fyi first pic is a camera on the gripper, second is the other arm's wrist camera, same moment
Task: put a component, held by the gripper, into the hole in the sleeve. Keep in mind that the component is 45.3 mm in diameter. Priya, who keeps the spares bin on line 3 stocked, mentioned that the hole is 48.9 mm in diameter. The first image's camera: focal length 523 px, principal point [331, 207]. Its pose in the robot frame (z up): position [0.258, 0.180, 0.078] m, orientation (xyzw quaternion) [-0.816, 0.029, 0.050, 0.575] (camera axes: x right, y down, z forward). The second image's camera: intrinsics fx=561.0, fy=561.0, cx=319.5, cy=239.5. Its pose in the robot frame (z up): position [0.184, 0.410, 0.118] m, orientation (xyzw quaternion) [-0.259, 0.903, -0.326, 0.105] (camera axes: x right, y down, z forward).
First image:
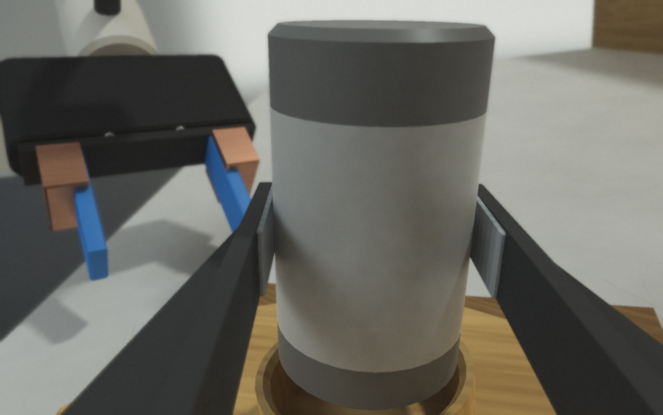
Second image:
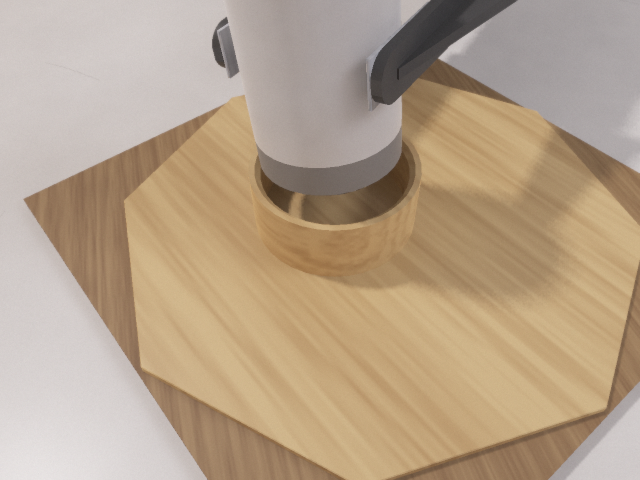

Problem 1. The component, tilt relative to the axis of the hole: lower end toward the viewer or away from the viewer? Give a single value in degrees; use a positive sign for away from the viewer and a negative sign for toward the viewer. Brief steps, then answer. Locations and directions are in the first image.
If it were straight, the component would be seen about 55° from end-on
It's seen about 53° from end-on
Its top leans 55 - 53 = 2° toward the viewer, so its lower end points away from the viewer
Answer: +2
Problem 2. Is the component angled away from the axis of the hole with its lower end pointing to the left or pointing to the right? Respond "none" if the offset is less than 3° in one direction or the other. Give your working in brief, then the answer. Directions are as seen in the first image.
Lower end at [366, 351]
50 mm back along its center line: [374, 165]
If it were straight, that would be at [346, 164]
The difference has a component of 27.6 px to the right
At about 4.48 px/mm, that's 27.6 / 4.48 = 6.2 mm
Its top leans asin(6.2 / 50) = 7° that way, so its lower end points to the left
Answer: Left
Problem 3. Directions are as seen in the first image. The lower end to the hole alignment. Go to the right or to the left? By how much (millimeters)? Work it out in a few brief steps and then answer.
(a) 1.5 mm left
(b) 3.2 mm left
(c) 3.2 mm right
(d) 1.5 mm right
Lower end at [366, 351], hole at [362, 365]
Gap along the axis ≈ 4.1 mm
Pushed straight in, it lands at [368, 364]
Its miss has a component of 5.7 px to the right
Scale that way ≈ 3.85 px/mm
Offset = 5.7 / 3.85 = 1.5 mm
Answer: a
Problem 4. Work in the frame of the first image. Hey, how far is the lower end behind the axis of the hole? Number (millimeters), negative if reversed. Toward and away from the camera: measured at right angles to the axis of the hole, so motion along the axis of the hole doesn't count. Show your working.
The first image: lower end at [366, 351], hole at [362, 365]
The second image: lower end at [330, 154], hole at [334, 165]
Let g be the gap along the axis, d the offset away from the first image's camera, and s the offset to the right in the first image
s ≈ 1.5 mm
In the first image it looks 3.3 mm out along the axis: 0.8 g + 0.6 d = 3.3
In the second image it looks 3.5 mm out along the axis: 0.74 g - 0.58 d + 0.34 s = 3.5
Solving: g = 4.1 mm, d = 0.1 mm
Answer: +0.1
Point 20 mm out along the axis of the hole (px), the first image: [354, 297]
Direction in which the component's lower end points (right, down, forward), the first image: [-0.01, 0.93, 0.37]
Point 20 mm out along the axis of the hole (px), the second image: [334, 115]
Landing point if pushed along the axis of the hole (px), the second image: [330, 163]
